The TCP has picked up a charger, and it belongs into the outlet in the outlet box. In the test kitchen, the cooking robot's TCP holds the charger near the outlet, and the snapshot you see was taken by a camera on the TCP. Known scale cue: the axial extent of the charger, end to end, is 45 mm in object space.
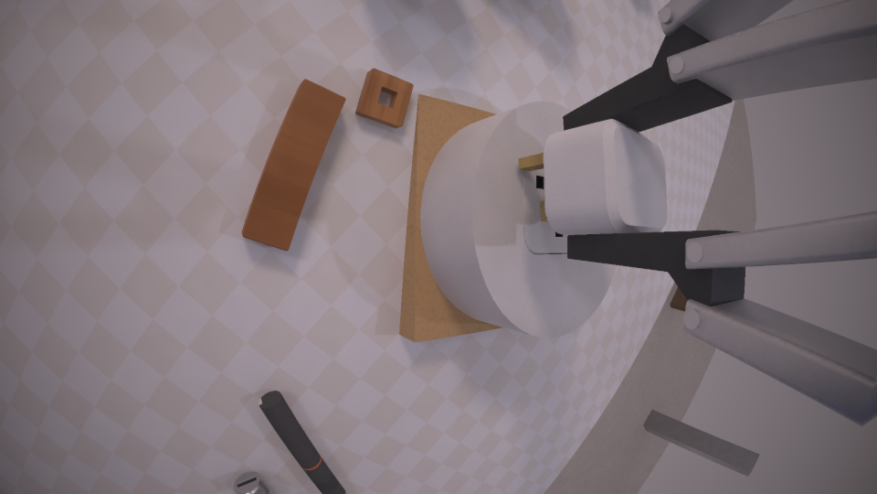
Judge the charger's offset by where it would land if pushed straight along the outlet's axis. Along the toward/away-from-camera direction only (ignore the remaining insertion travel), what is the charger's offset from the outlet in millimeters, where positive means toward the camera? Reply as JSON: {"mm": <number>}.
{"mm": 12.1}
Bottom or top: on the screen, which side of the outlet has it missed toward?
top
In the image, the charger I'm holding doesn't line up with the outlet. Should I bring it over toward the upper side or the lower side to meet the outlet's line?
lower
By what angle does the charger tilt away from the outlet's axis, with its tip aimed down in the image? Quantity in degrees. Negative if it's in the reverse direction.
1
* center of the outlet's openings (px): [559, 208]
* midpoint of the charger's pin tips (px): [542, 192]
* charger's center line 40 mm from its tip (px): [632, 181]
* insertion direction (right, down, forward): [-0.55, -0.02, 0.83]
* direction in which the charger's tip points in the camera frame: [-0.56, 0.00, 0.83]
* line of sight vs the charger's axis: 50 deg
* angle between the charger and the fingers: 16 deg
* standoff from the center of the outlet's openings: 1.8 mm
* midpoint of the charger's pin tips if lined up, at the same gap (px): [562, 207]
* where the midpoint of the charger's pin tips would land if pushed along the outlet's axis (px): [539, 193]
